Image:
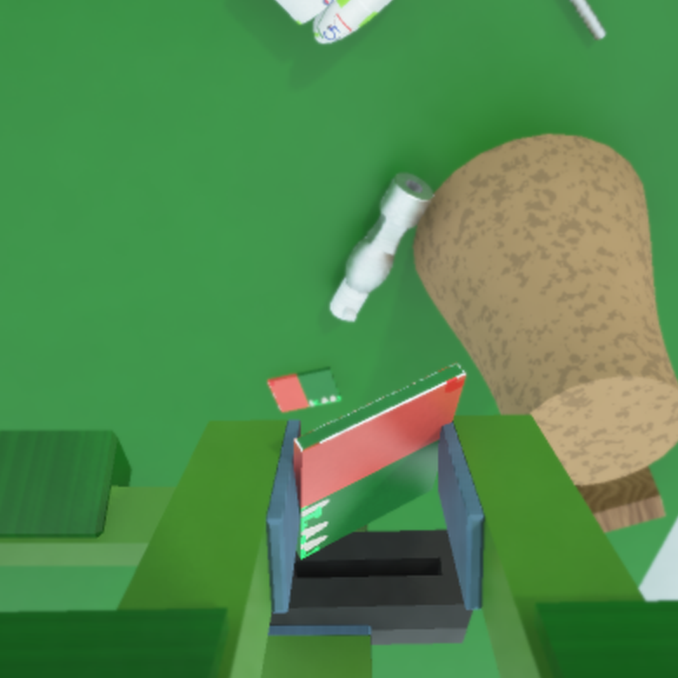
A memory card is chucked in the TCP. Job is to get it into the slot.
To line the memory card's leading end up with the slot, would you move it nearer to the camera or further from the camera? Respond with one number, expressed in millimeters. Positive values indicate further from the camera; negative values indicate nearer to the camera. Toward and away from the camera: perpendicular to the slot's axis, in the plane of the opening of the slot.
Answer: -3
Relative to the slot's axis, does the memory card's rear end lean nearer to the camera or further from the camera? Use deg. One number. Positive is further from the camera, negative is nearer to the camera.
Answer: 2.5
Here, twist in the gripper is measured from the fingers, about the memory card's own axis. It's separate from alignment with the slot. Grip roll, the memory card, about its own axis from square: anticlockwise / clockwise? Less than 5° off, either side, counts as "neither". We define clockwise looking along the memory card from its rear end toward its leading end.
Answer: anticlockwise
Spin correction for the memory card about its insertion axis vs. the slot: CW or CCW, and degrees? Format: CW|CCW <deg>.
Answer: CW 30.0
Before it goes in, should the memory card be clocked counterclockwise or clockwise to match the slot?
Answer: clockwise
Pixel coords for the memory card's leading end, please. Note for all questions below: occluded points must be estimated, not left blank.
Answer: [365, 518]
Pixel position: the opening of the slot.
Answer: [367, 567]
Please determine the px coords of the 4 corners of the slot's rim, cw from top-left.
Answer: [293, 561], [440, 557], [442, 575], [292, 578]
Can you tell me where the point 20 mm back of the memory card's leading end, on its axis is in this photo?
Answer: [375, 453]
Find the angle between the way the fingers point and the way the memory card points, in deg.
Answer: 53.7
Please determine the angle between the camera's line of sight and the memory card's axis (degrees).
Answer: 26.1
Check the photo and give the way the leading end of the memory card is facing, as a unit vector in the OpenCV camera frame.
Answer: [-0.05, 0.58, 0.81]
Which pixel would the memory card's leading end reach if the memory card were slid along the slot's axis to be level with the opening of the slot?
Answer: [366, 548]
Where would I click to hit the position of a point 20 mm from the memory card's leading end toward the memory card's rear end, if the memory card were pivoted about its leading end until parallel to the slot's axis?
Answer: [362, 459]
